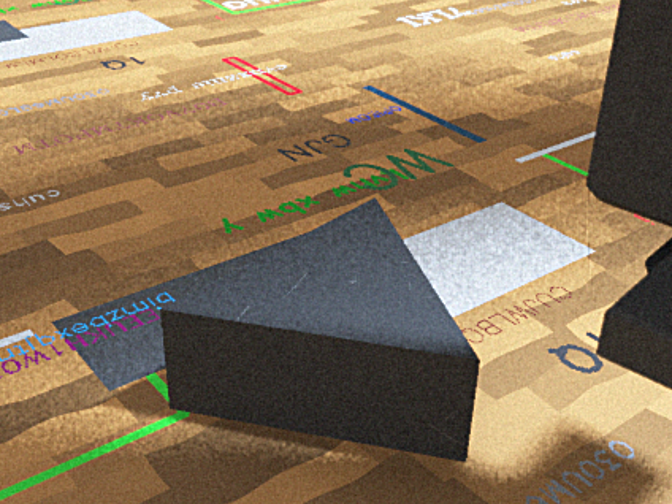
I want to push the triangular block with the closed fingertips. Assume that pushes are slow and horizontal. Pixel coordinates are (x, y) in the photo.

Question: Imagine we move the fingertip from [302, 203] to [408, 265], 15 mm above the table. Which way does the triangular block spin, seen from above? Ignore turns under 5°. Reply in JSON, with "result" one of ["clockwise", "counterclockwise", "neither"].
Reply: {"result": "clockwise"}
